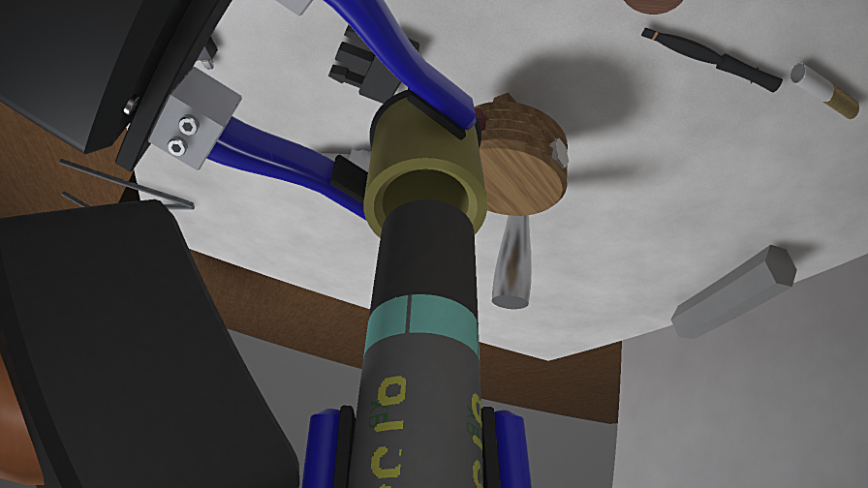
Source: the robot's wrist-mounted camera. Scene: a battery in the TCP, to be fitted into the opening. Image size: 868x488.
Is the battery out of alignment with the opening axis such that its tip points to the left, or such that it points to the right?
Right
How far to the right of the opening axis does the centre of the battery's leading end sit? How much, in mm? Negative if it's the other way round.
1
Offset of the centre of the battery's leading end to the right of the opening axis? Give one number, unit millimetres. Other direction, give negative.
1
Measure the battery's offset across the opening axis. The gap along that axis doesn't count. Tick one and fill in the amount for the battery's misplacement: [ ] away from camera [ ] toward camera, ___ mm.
Toward camera, 2 mm
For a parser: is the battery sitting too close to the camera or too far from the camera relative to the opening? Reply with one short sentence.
It is too close to the camera.
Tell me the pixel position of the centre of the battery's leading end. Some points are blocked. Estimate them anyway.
(427,234)
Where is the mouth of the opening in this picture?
(425,209)
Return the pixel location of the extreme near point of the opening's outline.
(425,173)
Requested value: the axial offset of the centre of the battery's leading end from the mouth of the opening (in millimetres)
12 mm
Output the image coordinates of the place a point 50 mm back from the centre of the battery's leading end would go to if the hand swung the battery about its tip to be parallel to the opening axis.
(429,443)
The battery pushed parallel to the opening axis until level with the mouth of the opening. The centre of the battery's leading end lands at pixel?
(427,202)
